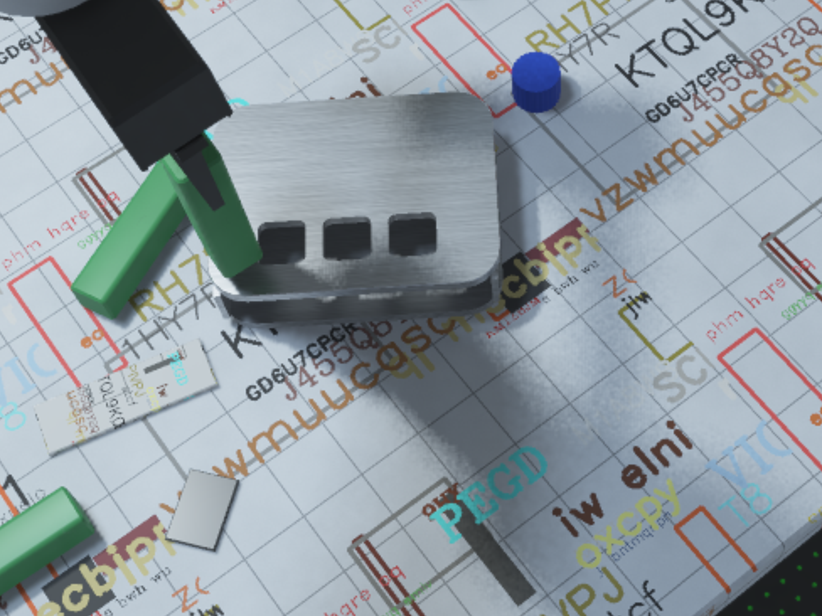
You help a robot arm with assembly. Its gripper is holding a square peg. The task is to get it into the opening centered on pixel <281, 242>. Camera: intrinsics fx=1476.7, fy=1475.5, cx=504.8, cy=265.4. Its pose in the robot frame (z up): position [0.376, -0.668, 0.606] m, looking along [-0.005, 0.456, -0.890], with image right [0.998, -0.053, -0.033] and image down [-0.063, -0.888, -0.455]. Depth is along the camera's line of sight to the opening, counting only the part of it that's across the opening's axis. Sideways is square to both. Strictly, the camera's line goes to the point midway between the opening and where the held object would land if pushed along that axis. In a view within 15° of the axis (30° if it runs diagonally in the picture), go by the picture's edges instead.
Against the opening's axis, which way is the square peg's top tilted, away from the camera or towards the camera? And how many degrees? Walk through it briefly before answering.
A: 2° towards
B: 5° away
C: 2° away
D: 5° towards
Tip at (234, 252)
30 mm back along its center line: (220, 222)
If it were straight, that would be at (220, 219)
The difference has a component of 2.4 px towards the camera
At about 2.07 px/mm, that's 2.4 / 2.07 = 1.2 mm
Its top leans asin(1.2 / 30) = 2° that way, so its tip points away from the camera
Final answer: A

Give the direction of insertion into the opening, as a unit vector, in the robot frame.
[0.00, 0.00, -1.00]

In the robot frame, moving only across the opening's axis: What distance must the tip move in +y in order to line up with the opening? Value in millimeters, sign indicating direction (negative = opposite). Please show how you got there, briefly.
Move right ≈ 20.5 mm, along [0.94, 0.34, 0.00]
Move away from the camera ≈ 3.1 mm, along [-0.34, 0.94, 0.00]
y: 20.5 × 0.34 + 3.1 × 0.94 = 9.9 mm
Final answer: 9.9

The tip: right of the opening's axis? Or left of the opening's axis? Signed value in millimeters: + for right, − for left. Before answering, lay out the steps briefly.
Tip at (234, 252), opening at (281, 242)
Gap along the axis ≈ 11.4 mm
Pushed straight in, it lands at (239, 264)
Its miss has a component of 47.2 px left
Scale that way ≈ 2.3 px/mm
Offset = 47.2 / 2.3 = 20.5 mm
Final answer: -20.5

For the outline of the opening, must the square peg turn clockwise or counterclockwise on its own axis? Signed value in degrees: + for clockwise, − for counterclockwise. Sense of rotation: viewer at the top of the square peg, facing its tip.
32

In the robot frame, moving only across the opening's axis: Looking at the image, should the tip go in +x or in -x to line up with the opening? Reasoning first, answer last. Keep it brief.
Move right ≈ 20.5 mm, along [0.94, 0.34, 0.00]
Move away from the camera ≈ 3.1 mm, along [-0.34, 0.94, 0.00]
x: 20.5 × 0.94 + 3.1 × -0.34 = 18.2 mm
Final answer: +x

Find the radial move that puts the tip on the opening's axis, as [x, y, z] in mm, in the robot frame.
[18.3, 9.9, 0.0]

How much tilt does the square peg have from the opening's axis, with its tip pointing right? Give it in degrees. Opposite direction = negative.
1

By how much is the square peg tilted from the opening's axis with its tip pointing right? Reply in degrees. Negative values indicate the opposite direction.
1

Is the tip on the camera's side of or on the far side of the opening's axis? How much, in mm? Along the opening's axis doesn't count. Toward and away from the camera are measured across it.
Camera's side, 3.1 mm

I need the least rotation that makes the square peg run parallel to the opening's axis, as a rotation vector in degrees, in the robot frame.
[-2, 0, 0]

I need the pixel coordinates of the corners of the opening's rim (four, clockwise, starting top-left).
(257, 222), (306, 219), (305, 262), (256, 265)

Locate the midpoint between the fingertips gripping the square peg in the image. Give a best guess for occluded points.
(200, 181)

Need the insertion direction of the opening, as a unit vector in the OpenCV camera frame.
[0.03, 0.46, 0.89]
